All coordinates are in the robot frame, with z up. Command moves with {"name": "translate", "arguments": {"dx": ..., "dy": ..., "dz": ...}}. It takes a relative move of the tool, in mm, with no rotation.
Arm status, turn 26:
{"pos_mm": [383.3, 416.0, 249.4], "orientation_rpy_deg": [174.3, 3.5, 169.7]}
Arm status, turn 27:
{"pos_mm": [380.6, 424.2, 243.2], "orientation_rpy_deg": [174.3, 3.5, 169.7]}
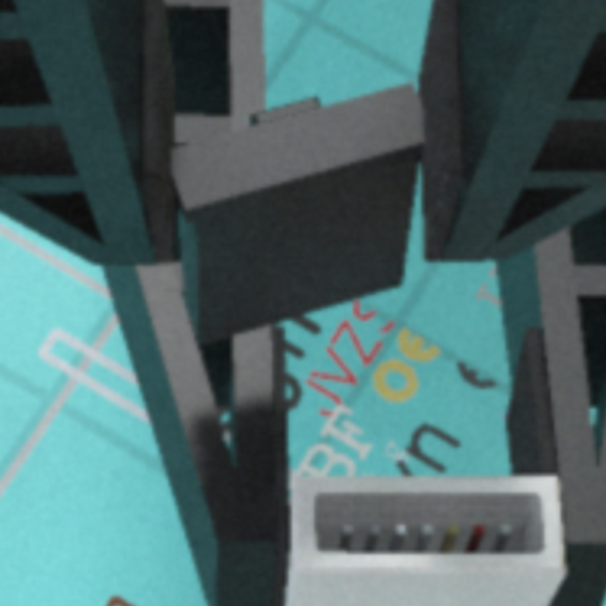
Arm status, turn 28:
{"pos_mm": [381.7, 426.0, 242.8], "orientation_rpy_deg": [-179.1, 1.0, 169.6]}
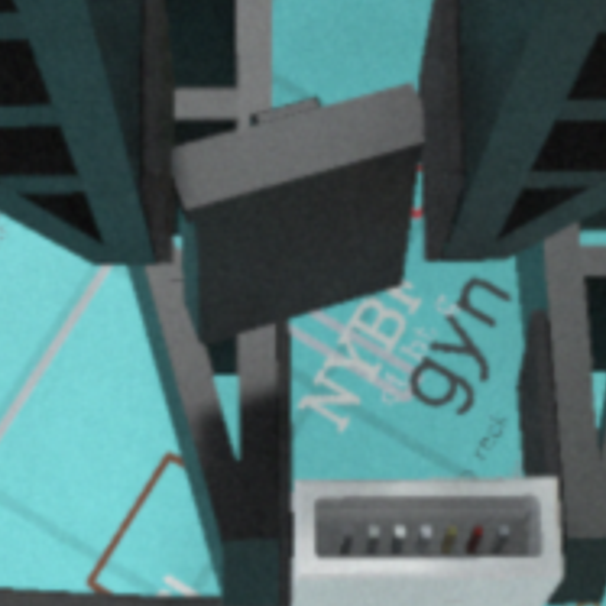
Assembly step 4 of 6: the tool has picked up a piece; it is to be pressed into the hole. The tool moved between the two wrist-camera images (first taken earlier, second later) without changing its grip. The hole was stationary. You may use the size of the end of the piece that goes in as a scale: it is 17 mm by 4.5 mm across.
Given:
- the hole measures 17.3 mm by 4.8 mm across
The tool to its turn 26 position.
{"name": "translate", "arguments": {"dx": 1.6, "dy": -10.0, "dz": 6.6}}
